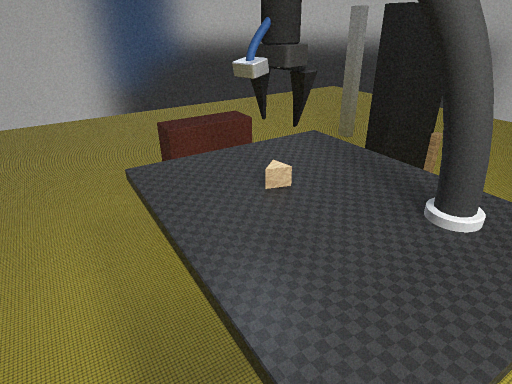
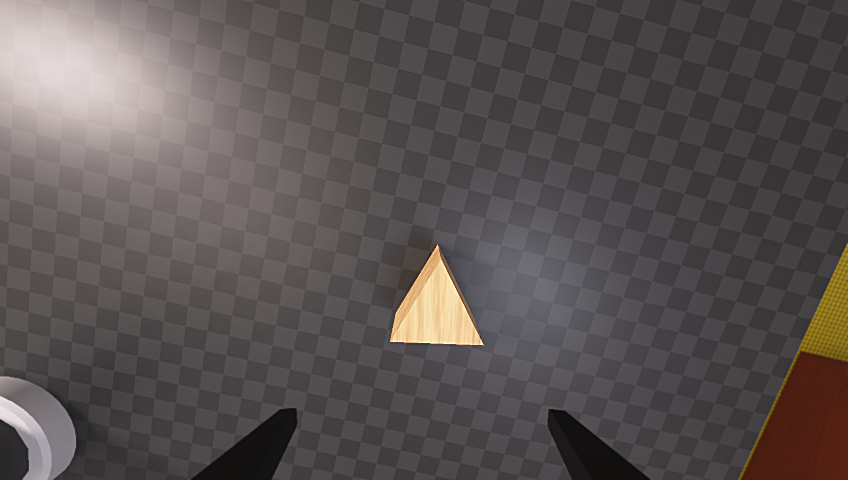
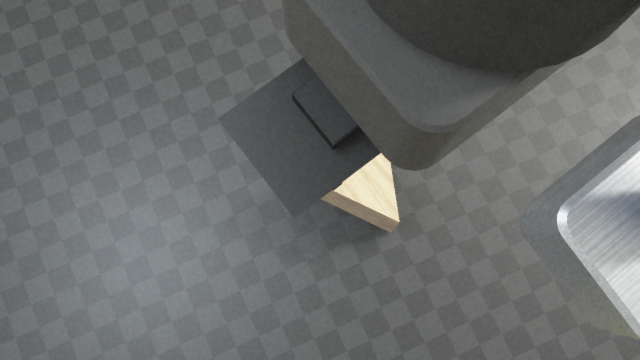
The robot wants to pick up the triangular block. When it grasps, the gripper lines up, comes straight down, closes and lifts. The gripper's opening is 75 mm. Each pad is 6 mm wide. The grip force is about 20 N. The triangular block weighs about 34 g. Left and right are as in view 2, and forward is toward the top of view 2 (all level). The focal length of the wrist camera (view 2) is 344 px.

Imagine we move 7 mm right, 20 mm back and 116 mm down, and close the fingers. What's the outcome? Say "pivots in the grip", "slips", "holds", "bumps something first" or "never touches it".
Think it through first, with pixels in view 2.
Open fingertips: [375, 321] and [492, 322]
Their height above the table: 19 mm
Way in: clear.
The fingers overlap it by 25 mm from their tips.
Width at the pads: 52 mm
Once gripped, the pads press on it head-on.
Weight: about 34 g
Center of mass: [436, 302], 16 mm horizontally from the middle of where it's gripped
The pads can hold that.
Answer: holds

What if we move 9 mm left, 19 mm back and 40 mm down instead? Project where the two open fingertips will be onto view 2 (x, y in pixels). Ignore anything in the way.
[313, 391] and [490, 392]

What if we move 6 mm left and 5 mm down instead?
[283, 404] and [522, 405]
